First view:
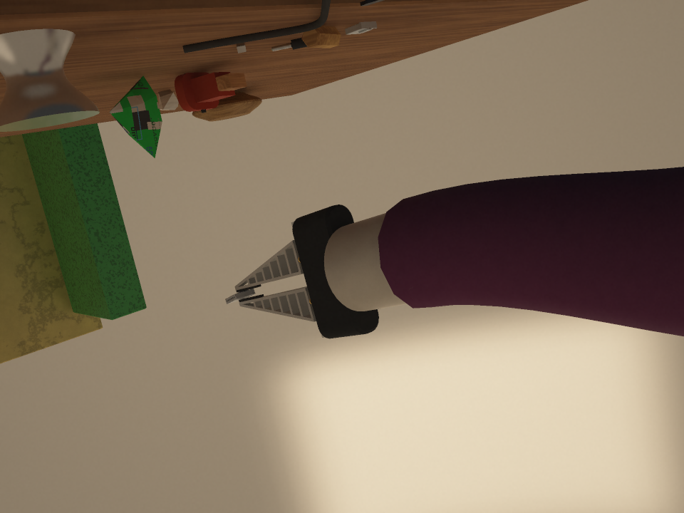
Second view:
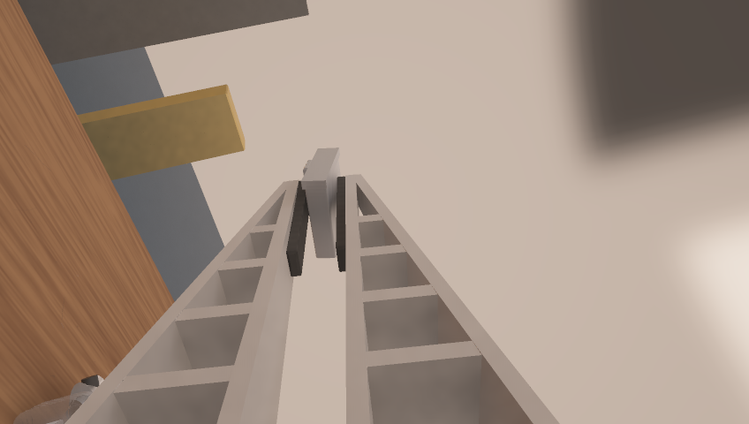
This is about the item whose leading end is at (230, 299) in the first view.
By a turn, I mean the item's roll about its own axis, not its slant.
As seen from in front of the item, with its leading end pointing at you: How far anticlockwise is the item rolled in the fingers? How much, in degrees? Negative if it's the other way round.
8
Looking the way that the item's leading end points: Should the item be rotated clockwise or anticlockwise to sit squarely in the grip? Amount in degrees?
anticlockwise, 8°
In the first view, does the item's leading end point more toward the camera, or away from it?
toward
